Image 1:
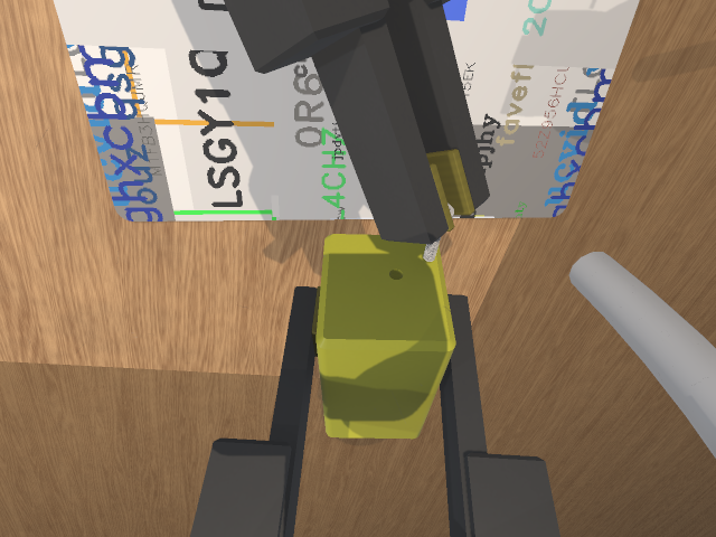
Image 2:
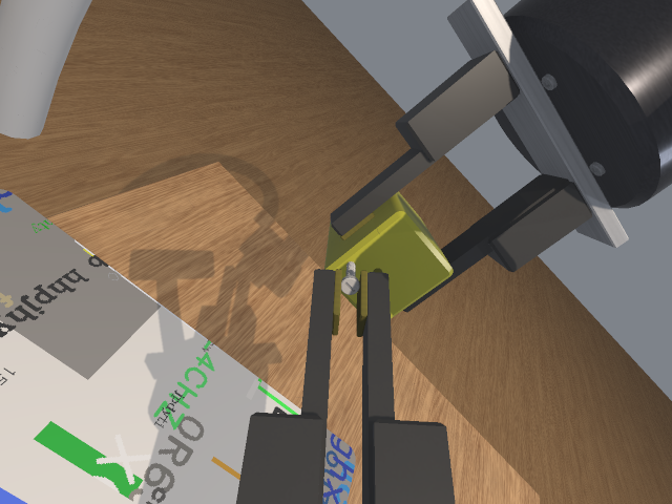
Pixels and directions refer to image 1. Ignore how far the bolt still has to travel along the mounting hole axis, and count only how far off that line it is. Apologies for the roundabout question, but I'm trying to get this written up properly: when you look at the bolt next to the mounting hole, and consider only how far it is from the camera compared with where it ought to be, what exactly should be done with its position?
Move it closer to the camera

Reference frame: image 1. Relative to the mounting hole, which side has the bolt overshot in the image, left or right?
Right
